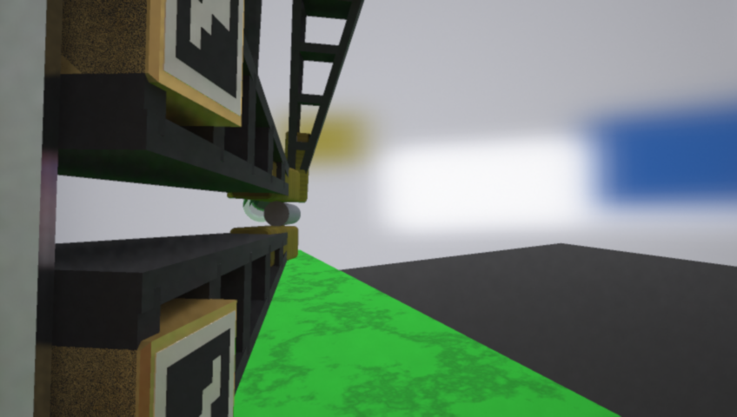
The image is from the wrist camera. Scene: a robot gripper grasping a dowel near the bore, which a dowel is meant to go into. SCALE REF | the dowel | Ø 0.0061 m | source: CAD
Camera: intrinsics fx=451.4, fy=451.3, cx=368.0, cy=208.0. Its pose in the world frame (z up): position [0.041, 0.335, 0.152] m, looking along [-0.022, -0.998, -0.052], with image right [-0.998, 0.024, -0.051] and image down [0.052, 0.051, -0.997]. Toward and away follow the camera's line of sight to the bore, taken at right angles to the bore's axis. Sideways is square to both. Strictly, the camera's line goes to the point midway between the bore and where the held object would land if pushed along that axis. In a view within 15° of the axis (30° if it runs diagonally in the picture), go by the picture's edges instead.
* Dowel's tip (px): x=290, y=214
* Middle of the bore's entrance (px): x=259, y=206
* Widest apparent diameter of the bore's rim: 22 px
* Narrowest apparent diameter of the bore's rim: 20 px
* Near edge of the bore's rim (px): x=263, y=197
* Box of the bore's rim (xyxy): [249, 196, 270, 216]
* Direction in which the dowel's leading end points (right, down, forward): [-0.06, 0.01, 1.00]
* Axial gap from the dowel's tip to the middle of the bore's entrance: 8 mm
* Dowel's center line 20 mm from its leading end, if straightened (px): x=282, y=239
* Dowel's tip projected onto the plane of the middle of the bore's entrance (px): x=293, y=206
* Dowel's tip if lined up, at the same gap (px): x=255, y=214

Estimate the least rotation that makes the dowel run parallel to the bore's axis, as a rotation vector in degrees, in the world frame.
[-20, -1, -1]

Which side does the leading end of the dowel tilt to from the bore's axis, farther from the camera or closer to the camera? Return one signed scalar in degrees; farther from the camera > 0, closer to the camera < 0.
19.0

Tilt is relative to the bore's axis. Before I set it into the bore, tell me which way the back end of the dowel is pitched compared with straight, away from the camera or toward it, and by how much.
Toward the camera by 19.0°

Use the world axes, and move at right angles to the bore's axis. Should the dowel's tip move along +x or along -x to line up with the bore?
+x

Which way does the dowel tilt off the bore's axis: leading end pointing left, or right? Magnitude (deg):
7.9° right

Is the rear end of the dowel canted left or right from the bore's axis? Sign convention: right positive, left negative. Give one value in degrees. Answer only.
-7.9
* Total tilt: 20.5°
